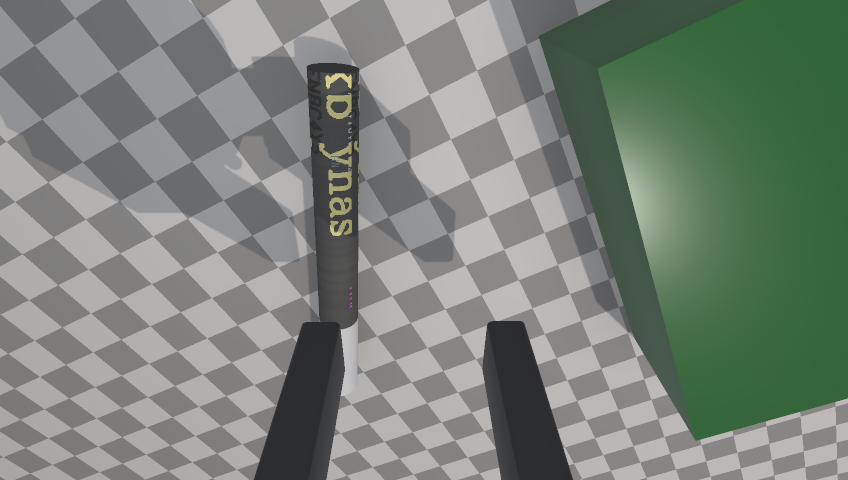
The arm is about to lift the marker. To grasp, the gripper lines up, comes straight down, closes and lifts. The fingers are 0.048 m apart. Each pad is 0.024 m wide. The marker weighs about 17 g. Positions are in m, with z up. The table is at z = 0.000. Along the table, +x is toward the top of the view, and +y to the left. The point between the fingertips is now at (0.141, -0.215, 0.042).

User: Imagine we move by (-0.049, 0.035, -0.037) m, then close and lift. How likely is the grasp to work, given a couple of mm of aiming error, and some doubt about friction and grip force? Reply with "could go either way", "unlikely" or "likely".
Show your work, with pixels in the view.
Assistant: Open fingertips: (289, 366) and (392, 365)
Their height above the table: 0.004 m
Way in: clear.
The fingers overlap it by 0.012 m from their tips.
Width at the pads: 0.016 m
Once gripped, the pads press on it head-on.
Weight: about 17 g
Center of mass: (337, 258), 0.062 m horizontally from the middle of where it's gripped
The pads can hold that.
Answer: likely

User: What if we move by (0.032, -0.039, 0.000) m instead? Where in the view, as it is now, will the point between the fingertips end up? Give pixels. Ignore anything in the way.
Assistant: (538, 265)

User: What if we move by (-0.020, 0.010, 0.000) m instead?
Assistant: (386, 386)

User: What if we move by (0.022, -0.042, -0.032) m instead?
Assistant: (524, 239)
